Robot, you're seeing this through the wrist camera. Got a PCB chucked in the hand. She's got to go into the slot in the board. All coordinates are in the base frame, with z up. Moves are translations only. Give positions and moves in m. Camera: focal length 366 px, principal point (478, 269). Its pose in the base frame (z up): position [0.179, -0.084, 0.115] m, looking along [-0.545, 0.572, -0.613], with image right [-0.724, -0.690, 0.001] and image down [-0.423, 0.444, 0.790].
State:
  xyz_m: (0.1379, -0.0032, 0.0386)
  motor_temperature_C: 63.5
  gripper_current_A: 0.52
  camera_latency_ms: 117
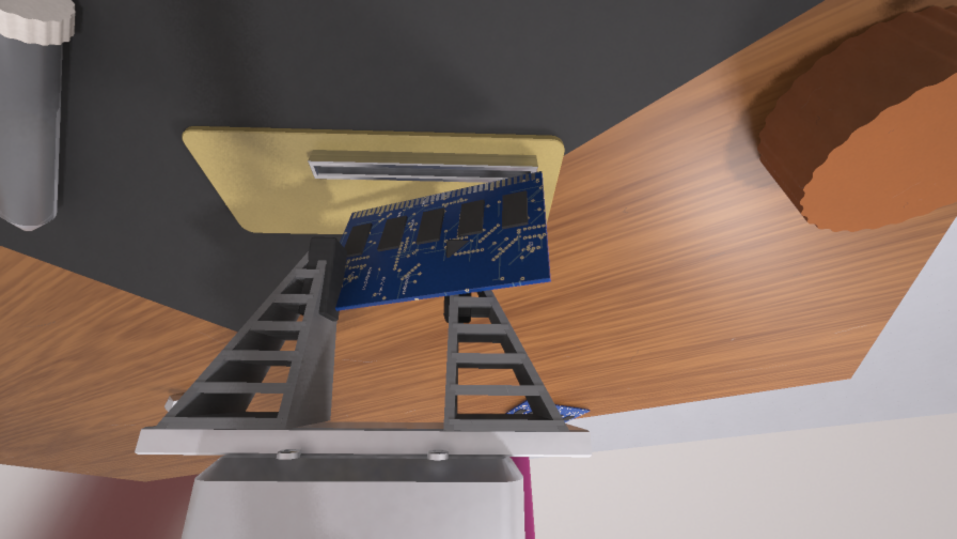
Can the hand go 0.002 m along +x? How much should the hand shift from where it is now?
(0.0020, 0.0000, 0.0000)
